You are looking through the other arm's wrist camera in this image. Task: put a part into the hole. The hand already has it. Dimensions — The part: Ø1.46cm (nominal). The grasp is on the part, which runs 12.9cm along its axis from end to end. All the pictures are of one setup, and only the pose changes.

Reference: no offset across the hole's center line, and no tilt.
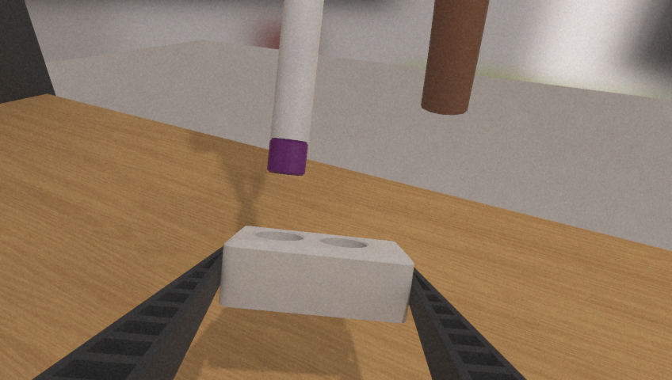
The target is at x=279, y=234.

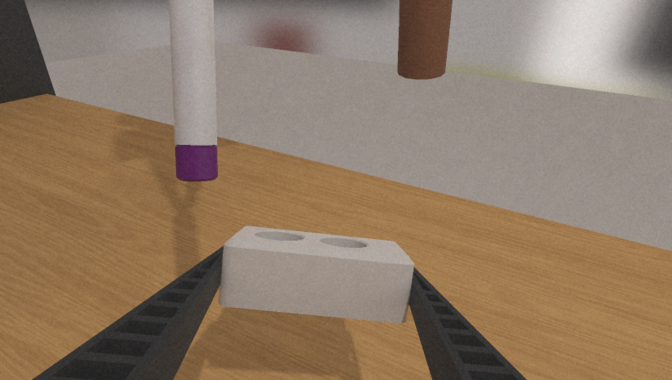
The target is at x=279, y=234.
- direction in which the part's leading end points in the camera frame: [-0.02, 0.99, 0.15]

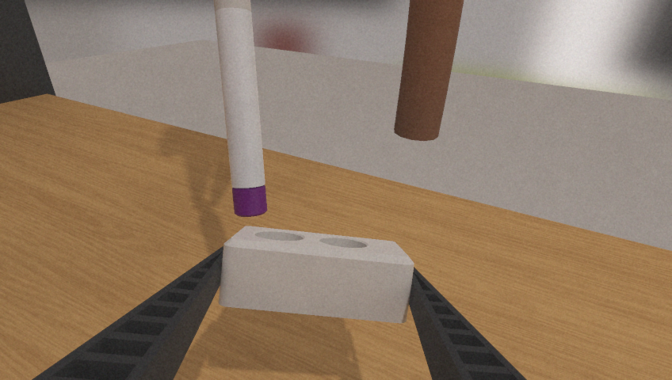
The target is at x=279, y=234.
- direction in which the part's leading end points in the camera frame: [0.04, 0.98, 0.18]

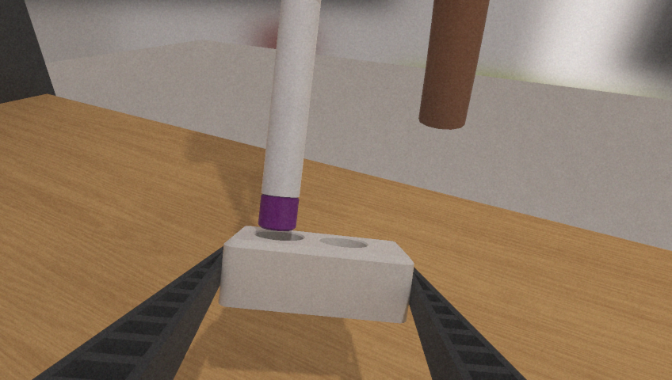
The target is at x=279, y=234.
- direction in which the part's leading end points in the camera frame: [-0.12, 0.99, 0.06]

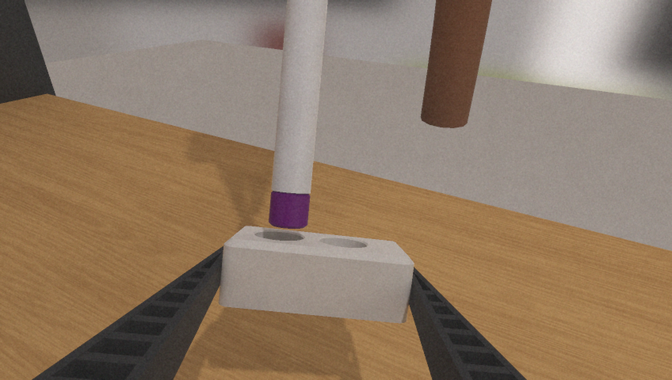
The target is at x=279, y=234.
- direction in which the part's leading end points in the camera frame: [-0.09, 0.99, 0.06]

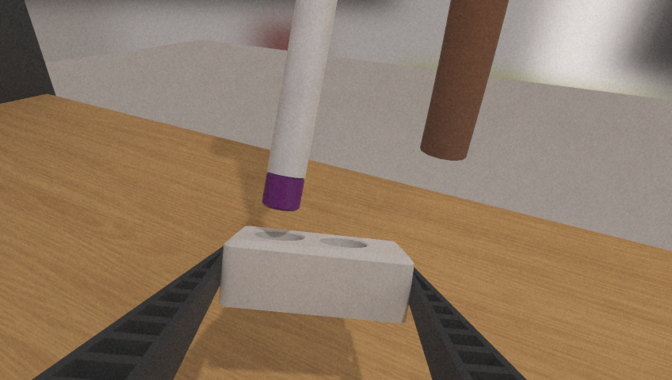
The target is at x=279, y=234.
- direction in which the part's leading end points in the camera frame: [-0.19, 0.98, 0.12]

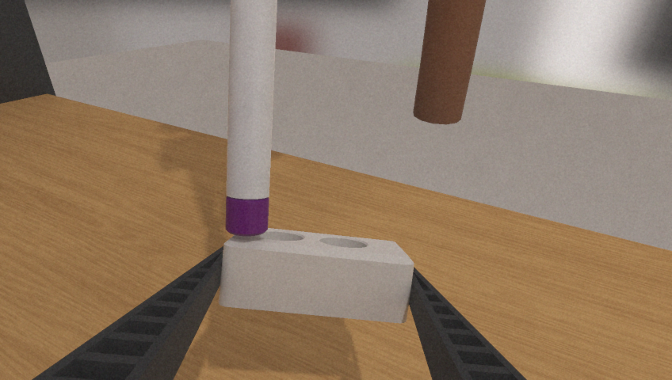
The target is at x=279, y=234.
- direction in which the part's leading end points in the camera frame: [-0.07, 0.99, 0.16]

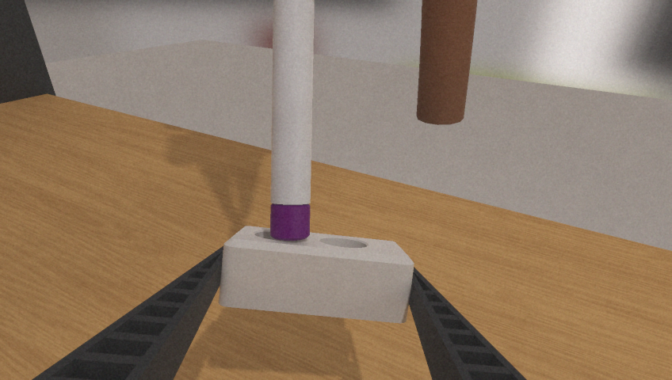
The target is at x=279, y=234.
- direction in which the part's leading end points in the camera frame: [-0.02, 1.00, 0.06]
